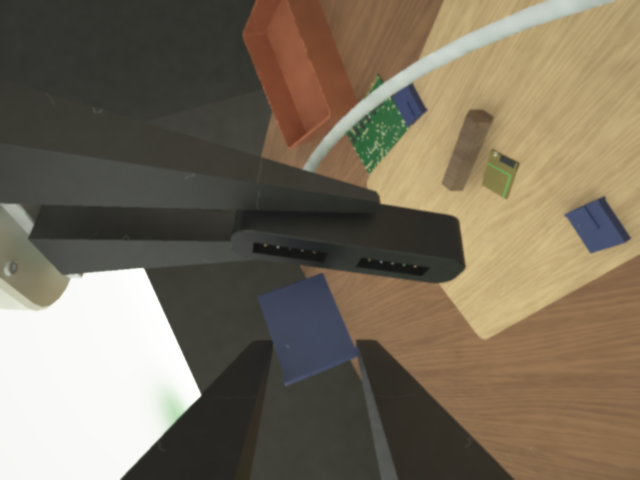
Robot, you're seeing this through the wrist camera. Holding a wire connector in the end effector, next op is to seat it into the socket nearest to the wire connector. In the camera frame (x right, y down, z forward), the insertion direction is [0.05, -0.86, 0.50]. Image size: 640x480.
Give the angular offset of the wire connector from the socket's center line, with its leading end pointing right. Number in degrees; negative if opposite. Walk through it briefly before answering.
Leading end at x=290, y=287
20 mm back along its center line: x=311, y=340
If it were straight, that would be at x=285, y=343
The difference has a component of 25.7 px right
At about 3.04 px/mm, that's 25.7 / 3.04 = 8.5 mm
Its rear end leans asin(8.5 / 20) = 25° that way, so its leading end points left
Answer: -25
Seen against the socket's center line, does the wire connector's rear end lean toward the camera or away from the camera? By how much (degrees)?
Away, 1°
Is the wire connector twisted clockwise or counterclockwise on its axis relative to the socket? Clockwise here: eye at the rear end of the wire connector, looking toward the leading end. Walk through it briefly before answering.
Across its leading end, its midline runs from x=258, y=299 to x=322, y=275
Matched to the socket, that would run from x=257, y=296 to x=321, y=278
So it's rolled about 10° counterclockwise
Answer: Counterclockwise
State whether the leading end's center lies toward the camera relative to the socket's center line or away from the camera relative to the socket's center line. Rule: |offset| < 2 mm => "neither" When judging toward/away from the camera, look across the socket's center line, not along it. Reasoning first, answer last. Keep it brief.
Leading end at x=290, y=287, socket at x=289, y=252
Gap along the axis ≈ 7.3 mm
Pushed straight in, it lands at x=292, y=268
Its miss has a component of 15.5 px away from the camera
Scale that way ≈ 1.3 px/mm
Offset = 15.5 / 1.3 = 11.9 mm
Answer: Away
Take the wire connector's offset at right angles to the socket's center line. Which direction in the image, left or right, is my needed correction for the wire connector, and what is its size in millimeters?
Left, 1.5 mm
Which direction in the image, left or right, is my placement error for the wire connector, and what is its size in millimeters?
Right, 1.5 mm
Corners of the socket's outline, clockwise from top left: x=253, y=242, x=328, y=252, x=323, y=262, x=252, y=252
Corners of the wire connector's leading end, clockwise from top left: x=256, y=295, x=322, y=272, x=322, y=279, x=259, y=302
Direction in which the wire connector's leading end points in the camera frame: [-0.37, -0.83, 0.41]
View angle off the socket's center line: 62°
